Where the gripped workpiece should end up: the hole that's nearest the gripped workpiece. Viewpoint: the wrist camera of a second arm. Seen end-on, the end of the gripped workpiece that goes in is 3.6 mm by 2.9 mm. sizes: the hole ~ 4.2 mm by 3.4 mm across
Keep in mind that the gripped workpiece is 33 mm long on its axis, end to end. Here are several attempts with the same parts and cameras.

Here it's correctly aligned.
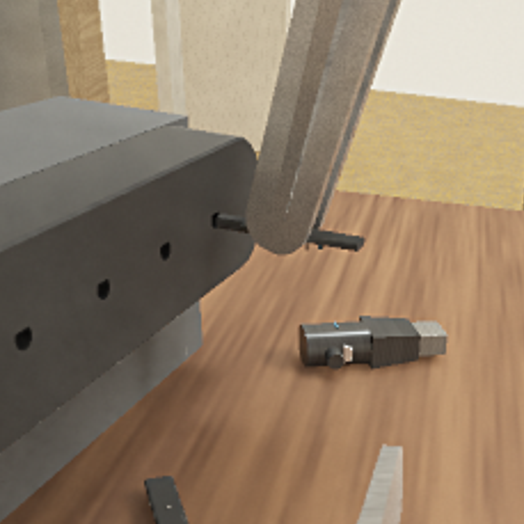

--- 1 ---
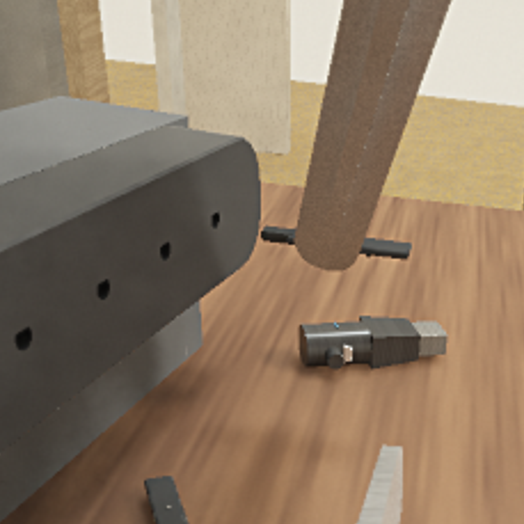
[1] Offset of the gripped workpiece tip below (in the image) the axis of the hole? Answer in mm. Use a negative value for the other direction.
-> 1
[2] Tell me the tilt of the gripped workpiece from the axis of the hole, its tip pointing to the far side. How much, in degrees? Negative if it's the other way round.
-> -5
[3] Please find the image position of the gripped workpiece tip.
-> (263, 232)

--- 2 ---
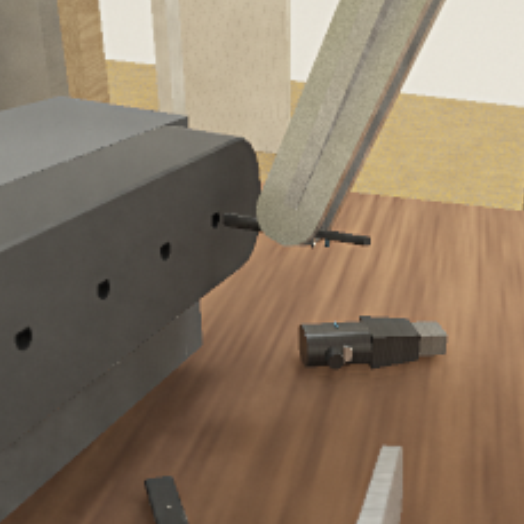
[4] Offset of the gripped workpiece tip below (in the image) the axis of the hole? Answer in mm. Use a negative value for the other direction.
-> -1
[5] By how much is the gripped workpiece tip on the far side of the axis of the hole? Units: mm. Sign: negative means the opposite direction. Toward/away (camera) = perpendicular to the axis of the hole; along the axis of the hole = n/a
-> 1
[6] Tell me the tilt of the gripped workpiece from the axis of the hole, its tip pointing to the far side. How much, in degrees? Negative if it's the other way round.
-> -1
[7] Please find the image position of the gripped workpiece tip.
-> (226, 217)

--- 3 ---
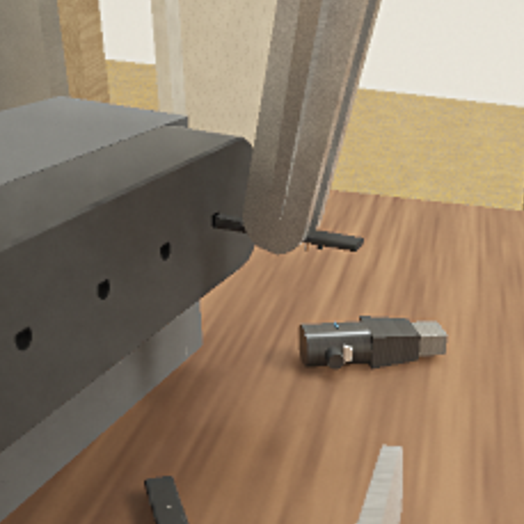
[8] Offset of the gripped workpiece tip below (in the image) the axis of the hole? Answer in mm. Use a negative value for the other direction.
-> 0
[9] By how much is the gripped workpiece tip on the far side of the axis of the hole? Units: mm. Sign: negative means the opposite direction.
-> 0
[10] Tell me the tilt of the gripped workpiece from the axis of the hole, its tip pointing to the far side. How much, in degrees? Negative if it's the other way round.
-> 0
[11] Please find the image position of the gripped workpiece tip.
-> (218, 220)

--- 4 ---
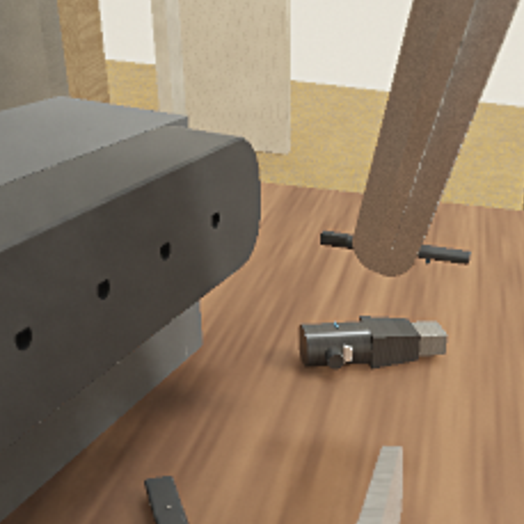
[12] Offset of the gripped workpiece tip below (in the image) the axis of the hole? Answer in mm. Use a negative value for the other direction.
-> 0
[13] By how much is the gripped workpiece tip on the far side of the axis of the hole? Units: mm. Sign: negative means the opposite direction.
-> 0
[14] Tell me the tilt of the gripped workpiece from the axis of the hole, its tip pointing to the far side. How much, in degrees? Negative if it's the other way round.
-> -4
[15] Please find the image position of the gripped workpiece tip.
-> (321, 236)
